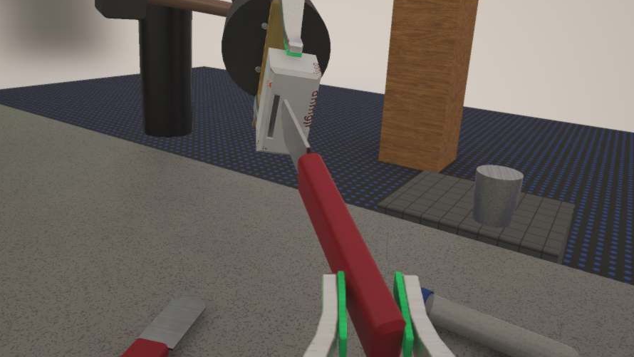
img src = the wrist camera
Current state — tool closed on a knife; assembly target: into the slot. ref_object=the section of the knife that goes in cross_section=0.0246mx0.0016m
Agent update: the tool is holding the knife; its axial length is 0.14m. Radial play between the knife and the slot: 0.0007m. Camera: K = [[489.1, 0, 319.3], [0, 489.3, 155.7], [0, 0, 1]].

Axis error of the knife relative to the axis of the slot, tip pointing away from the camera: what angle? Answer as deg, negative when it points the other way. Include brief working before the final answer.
If it were straight, the knife would be seen about 27° from end-on
It's seen about 32° from end-on
Its rear end leans 32 - 27 = 5° away from the camera, so its tip points towards the camera
Answer: -5
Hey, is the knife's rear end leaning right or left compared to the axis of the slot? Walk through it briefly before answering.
Tip at (282, 113)
50 mm back along its center line: (307, 169)
If it were straight, that would be at (288, 165)
The difference has a component of 19.4 px right
At about 2.33 px/mm, that's 19.4 / 2.33 = 8.3 mm
Its rear end leans asin(8.3 / 50) = 10° that way, so its tip points left
Answer: Right
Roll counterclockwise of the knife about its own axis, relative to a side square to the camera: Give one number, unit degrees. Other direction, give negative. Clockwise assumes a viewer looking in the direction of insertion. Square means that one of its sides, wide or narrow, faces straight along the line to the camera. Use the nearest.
-20
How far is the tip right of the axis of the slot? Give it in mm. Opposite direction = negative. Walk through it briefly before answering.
Tip at (282, 113), slot at (273, 117)
Gap along the axis ≈ 14.4 mm
Pushed straight in, it lands at (280, 101)
Its miss has a component of 8.6 px right
Scale that way ≈ 1.85 px/mm
Offset = 8.6 / 1.85 = 4.6 mm
Answer: 4.6
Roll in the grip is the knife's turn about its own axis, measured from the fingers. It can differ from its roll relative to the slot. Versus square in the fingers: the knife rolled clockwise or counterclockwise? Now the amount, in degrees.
Clockwise, 1°
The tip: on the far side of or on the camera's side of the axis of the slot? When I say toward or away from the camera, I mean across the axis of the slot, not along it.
Camera's side
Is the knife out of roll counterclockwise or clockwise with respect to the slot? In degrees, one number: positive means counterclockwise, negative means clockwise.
12
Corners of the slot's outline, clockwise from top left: (274, 95), (280, 96), (272, 138), (267, 137)
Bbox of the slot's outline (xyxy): [267, 95, 280, 138]
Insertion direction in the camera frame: [-0.12, -0.52, 0.85]
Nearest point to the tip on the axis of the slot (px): (274, 129)
